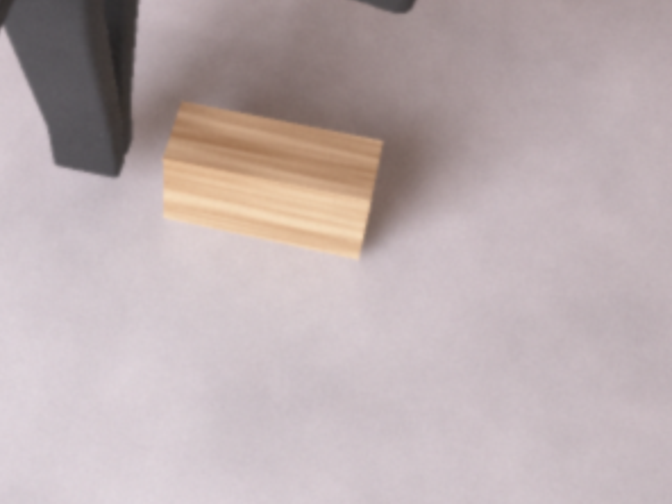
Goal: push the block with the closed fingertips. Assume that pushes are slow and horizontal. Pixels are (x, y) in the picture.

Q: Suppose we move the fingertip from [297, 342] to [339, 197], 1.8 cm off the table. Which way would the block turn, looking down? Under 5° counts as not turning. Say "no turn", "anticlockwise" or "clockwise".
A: anticlockwise
